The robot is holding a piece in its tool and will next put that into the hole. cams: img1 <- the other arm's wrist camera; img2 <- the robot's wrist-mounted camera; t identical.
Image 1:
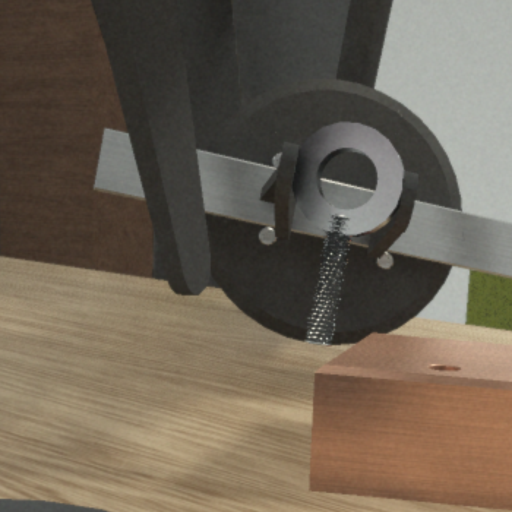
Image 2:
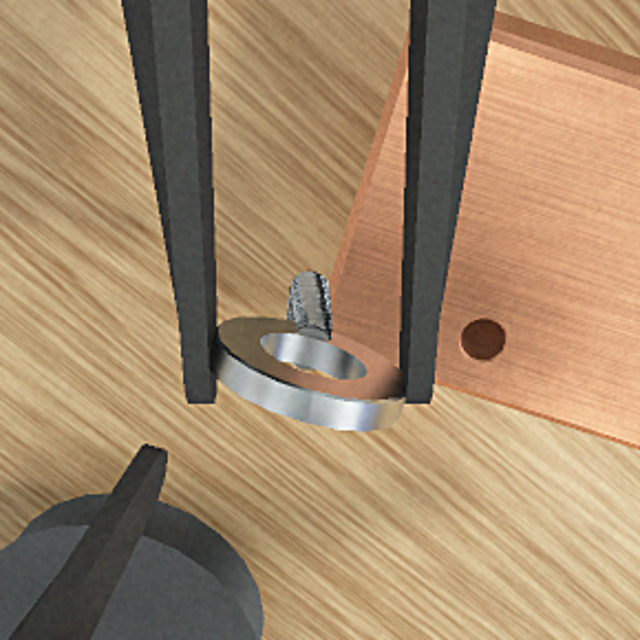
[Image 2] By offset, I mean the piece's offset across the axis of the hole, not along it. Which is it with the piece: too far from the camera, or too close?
Too close to the camera, 4.5 mm.
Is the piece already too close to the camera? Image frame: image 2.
Yes
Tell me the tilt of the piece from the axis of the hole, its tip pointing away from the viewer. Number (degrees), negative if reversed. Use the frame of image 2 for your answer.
6
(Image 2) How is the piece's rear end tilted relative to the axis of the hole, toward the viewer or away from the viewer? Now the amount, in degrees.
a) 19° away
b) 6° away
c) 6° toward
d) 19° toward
c
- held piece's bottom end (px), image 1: (318, 343)
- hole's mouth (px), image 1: (444, 367)
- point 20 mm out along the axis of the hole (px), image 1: (451, 271)
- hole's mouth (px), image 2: (483, 340)
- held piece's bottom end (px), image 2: (309, 289)
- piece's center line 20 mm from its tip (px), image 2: (309, 331)
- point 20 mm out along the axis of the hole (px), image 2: (484, 399)
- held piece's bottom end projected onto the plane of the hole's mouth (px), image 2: (311, 283)
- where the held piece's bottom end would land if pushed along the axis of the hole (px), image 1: (317, 356)
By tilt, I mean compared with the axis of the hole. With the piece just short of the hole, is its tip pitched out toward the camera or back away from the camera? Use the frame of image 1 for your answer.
Out toward the camera
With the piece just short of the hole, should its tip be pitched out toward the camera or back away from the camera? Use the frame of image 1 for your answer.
Back away from the camera
